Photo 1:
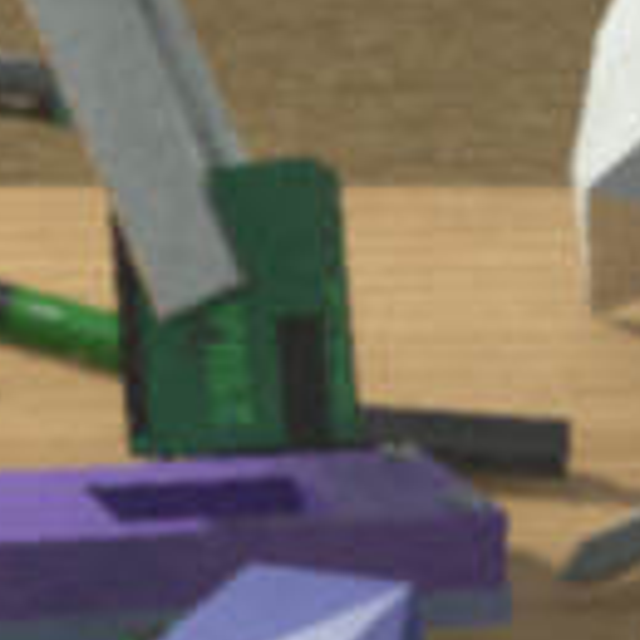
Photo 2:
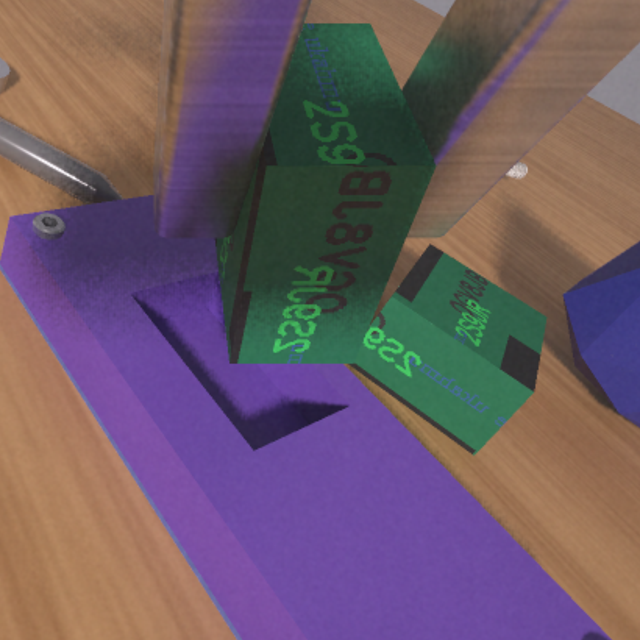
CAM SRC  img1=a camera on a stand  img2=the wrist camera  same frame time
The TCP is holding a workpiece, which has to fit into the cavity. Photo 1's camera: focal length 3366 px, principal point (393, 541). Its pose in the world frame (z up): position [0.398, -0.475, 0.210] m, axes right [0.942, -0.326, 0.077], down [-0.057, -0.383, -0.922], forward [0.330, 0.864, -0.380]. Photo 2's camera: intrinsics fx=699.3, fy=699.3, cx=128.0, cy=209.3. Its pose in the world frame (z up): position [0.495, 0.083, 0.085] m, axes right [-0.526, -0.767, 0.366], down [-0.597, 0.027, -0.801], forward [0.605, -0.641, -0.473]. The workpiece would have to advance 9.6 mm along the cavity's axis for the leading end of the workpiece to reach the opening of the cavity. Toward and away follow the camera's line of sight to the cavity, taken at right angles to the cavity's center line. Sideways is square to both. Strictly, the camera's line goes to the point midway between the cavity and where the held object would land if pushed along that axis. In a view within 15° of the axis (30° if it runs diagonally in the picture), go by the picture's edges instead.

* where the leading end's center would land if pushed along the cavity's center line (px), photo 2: (256, 323)
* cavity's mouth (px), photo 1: (208, 498)
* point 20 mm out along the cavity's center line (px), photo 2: (280, 261)
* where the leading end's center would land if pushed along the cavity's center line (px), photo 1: (245, 510)
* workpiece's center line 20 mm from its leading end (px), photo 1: (235, 320)
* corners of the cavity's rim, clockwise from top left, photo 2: (129, 293), (223, 270), (350, 405), (253, 450)

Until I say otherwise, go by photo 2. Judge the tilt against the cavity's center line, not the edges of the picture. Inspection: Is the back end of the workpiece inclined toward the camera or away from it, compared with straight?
The back end is inclined 16° toward the camera.

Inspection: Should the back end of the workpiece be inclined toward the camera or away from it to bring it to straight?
The back end should be inclined 16° away from the camera.
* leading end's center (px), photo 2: (276, 285)

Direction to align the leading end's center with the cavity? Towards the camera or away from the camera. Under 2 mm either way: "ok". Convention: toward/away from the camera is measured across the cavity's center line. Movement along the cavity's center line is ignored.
towards

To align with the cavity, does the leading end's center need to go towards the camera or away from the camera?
towards
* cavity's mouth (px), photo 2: (236, 347)
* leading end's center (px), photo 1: (246, 450)

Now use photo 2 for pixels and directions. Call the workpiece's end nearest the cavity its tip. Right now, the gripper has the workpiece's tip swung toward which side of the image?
Right

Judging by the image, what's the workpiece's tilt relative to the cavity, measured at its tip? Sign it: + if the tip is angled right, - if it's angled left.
9°

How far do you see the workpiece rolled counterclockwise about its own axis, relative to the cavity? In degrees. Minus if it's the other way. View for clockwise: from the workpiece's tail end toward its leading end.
-32

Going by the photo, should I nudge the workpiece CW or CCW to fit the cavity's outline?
Nudge it 32° CCW.
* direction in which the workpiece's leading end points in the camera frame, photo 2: [0.00, 0.70, 0.71]
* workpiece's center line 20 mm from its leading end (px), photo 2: (296, 205)
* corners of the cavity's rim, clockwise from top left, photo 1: (80, 486), (293, 474), (339, 511), (118, 524)
